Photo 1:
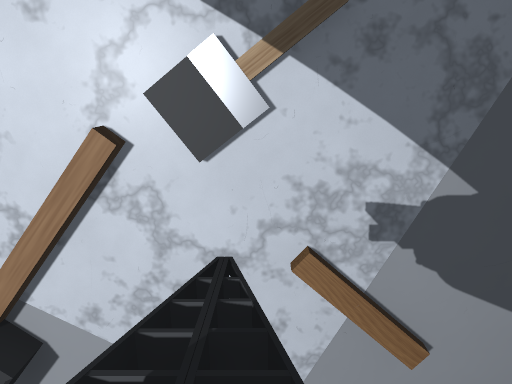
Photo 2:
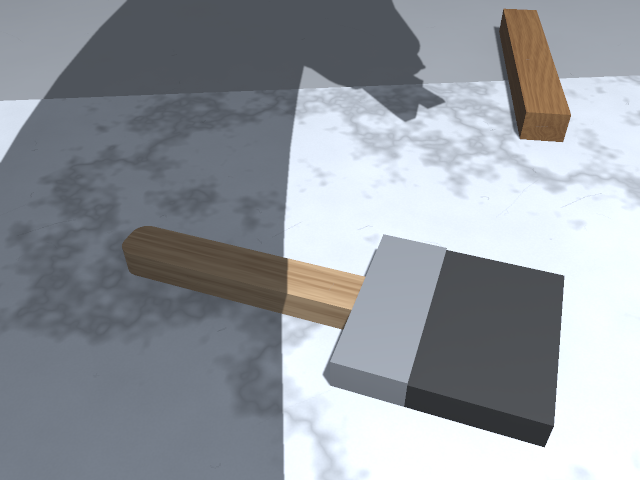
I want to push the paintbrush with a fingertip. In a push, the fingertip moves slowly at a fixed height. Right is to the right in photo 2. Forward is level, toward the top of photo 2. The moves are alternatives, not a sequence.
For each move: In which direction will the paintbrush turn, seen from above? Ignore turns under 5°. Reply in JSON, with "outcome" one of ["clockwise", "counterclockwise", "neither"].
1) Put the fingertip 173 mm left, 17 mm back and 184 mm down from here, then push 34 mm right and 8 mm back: {"outcome": "neither"}
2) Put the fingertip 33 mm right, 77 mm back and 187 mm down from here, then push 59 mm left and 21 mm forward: {"outcome": "neither"}
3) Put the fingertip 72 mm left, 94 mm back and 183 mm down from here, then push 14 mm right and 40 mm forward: {"outcome": "neither"}
